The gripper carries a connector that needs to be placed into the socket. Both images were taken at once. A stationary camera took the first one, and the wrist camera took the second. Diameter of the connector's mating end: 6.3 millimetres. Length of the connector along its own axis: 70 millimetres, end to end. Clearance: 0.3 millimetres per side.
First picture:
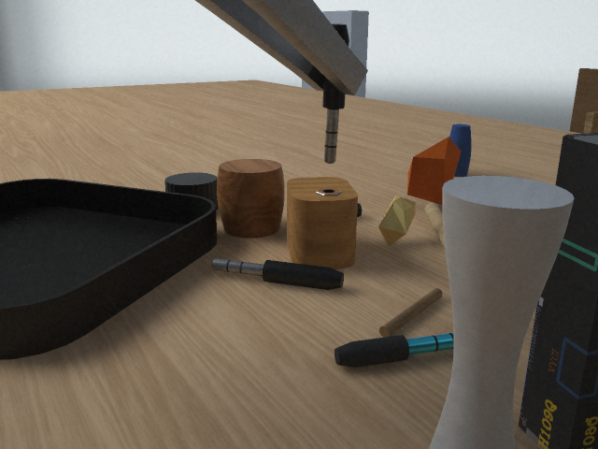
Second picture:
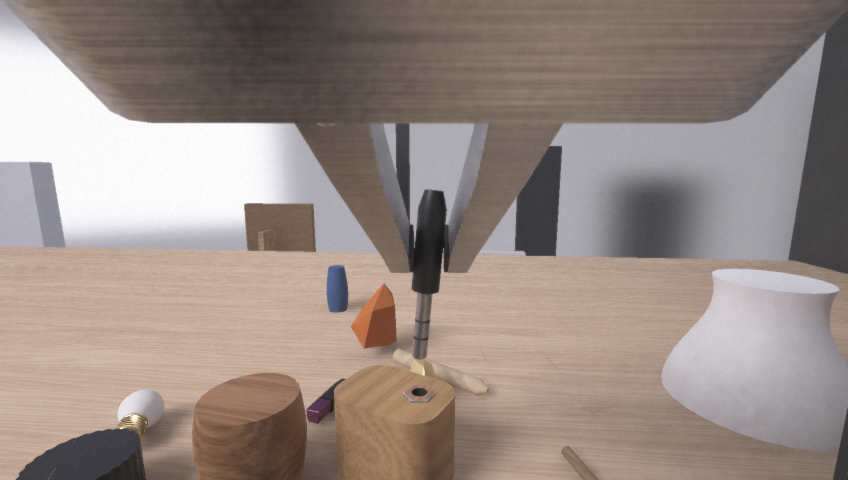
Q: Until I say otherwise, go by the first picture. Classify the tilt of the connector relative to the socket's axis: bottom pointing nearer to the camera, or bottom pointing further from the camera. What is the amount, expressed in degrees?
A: Further, 4 degrees
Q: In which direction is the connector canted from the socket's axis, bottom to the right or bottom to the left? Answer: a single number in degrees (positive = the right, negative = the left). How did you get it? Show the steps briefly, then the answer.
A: Bottom at (329, 162)
50 mm back along its center line: (336, 67)
If it were straight, that would be at (331, 66)
The difference has a component of 4.2 px to the right
At about 1.97 px/mm, that's 4.2 / 1.97 = 2.1 mm
Its back end leans asin(2.1 / 50) = 2° that way, so its bottom points to the left
Answer: -2
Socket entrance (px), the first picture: (328, 191)
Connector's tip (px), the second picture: (419, 357)
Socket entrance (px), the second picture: (419, 392)
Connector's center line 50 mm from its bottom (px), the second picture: (429, 241)
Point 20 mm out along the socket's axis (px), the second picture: (419, 348)
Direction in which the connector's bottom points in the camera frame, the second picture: [-0.09, 0.98, 0.19]
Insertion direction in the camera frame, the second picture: [0.00, 0.98, 0.18]
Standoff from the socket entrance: 16.0 mm
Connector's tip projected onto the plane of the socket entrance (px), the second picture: (419, 391)
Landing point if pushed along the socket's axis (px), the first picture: (329, 191)
